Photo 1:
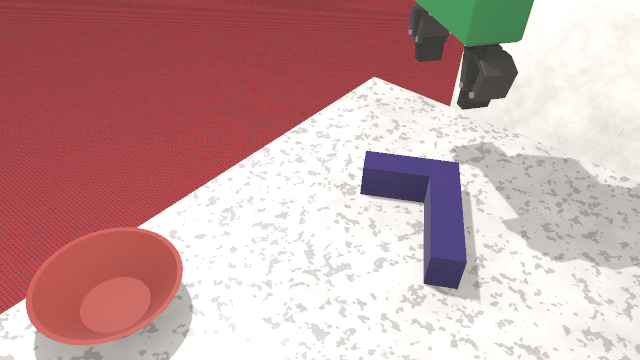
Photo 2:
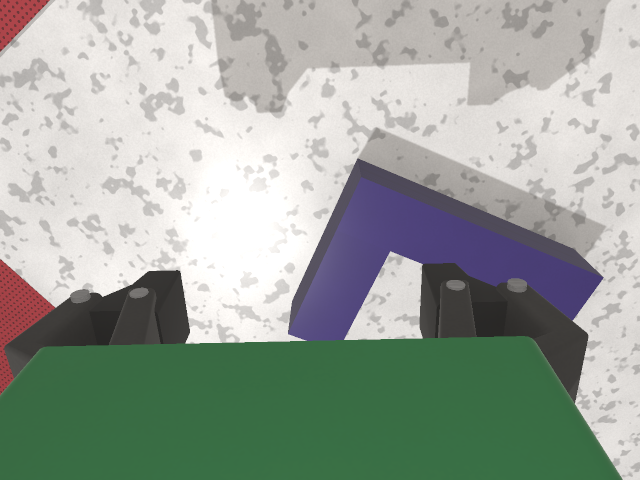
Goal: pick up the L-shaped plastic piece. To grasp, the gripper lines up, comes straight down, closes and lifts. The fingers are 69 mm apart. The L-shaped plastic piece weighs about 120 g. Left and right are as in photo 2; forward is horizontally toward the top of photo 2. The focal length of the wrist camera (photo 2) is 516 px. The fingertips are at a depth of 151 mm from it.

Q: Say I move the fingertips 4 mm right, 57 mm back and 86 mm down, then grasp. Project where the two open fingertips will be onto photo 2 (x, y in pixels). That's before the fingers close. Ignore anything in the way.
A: (249, 313) and (390, 310)

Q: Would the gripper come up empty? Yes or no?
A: No

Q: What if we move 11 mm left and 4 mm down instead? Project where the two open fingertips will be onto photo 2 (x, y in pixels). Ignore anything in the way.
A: (153, 295) and (381, 289)

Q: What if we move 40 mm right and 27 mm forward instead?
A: (321, 219) and (577, 212)

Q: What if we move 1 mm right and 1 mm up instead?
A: (189, 304) and (425, 298)

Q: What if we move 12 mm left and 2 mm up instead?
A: (143, 306) and (380, 301)
